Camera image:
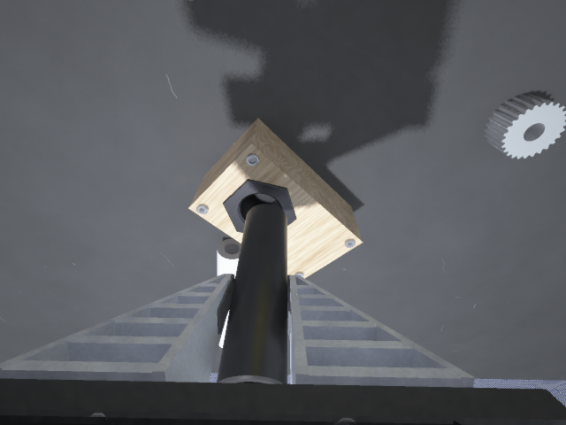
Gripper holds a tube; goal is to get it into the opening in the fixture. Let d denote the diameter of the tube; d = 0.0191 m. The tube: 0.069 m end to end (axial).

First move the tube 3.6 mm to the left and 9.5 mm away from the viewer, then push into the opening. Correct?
No. Swing the tube's tail end 2° toward the viewer, pivoting on its tip. Then make that move, and guide it straight in.
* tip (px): (266,220)
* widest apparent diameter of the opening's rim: 41 px
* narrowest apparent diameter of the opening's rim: 33 px
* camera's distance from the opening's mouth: 14.6 cm
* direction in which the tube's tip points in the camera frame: [0.01, -0.63, 0.77]
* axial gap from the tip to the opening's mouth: 18.2 mm
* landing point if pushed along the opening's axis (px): (268,198)
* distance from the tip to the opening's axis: 10.2 mm
